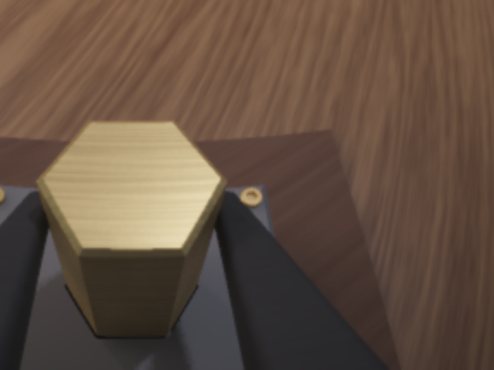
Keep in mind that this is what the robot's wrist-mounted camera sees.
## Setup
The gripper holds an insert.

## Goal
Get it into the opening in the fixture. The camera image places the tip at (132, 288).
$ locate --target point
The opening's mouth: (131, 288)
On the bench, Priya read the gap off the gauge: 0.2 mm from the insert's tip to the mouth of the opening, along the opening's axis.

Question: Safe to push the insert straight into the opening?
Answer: Yes. It's lined up and straight, so push it straight in.
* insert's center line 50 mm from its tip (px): (131, 208)
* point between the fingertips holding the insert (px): (131, 205)
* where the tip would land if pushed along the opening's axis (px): (132, 288)
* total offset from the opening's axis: 0.2 mm
